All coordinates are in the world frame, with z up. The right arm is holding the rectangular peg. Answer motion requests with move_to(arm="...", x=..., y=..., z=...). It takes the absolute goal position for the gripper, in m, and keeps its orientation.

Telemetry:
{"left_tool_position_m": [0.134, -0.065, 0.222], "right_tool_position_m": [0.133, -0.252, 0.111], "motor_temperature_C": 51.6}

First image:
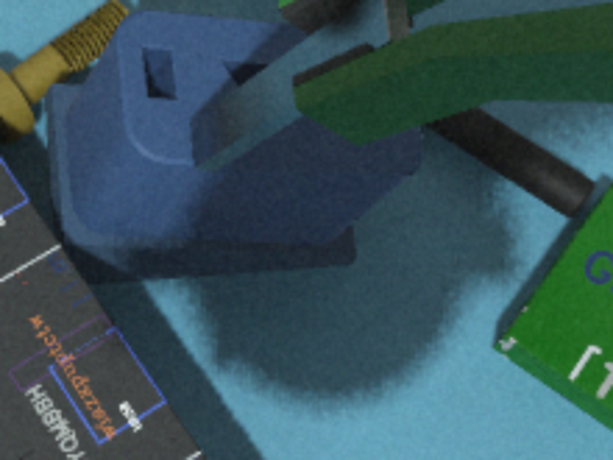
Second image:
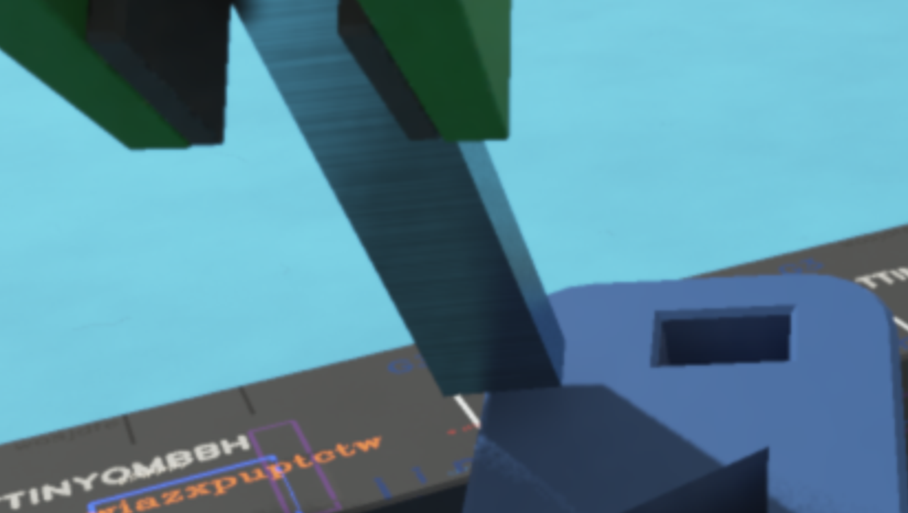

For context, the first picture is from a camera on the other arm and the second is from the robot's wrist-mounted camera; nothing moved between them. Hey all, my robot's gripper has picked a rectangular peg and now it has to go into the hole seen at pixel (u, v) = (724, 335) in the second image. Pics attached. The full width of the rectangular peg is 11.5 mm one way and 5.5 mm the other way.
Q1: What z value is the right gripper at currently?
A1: 0.111 m

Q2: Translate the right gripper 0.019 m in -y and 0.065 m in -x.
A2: move_to(arm="right", x=0.068, y=-0.271, z=0.111)

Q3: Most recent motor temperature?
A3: 51.6 C
